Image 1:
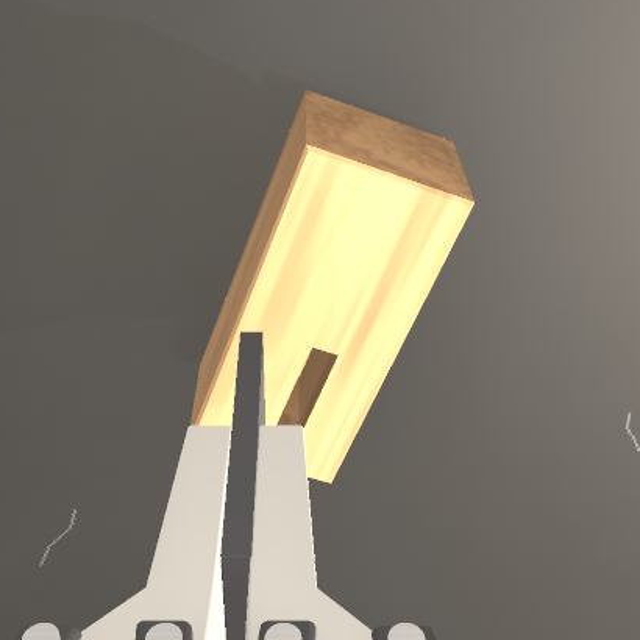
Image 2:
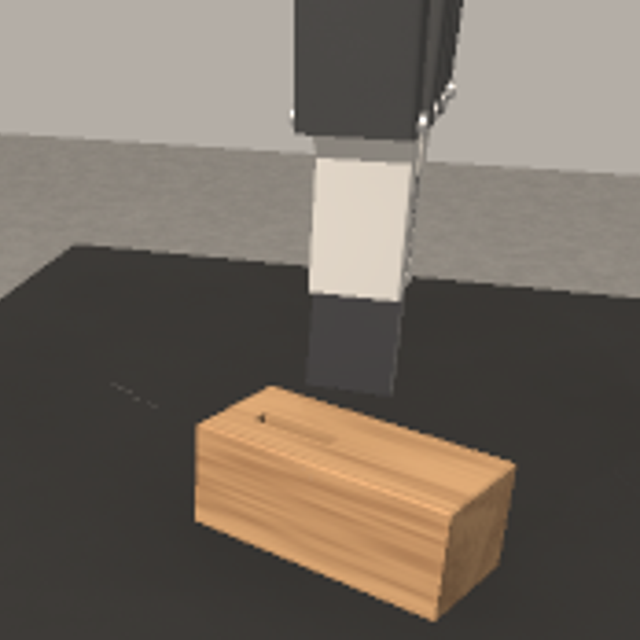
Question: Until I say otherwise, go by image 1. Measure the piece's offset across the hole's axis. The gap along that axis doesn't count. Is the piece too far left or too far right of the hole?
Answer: left
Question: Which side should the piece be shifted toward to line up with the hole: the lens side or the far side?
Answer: the far side
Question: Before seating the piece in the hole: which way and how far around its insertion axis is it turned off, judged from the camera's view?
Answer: counterclockwise 20°
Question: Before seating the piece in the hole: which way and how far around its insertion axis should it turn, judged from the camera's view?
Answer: clockwise 20°
